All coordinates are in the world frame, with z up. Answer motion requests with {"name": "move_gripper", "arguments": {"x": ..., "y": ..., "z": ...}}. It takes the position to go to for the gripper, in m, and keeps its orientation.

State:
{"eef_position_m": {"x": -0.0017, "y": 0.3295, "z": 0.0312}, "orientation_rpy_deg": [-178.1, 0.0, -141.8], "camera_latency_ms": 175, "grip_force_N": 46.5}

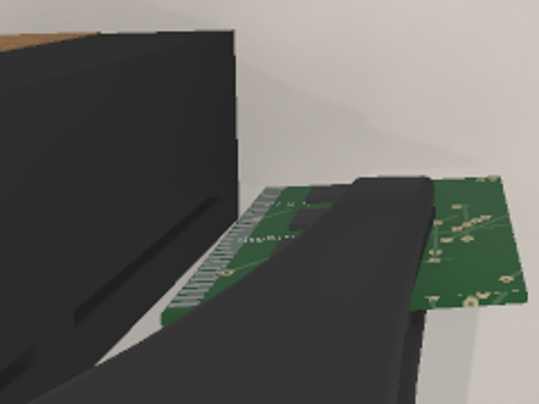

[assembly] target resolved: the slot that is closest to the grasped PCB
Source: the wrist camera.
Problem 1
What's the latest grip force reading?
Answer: 46.5 N
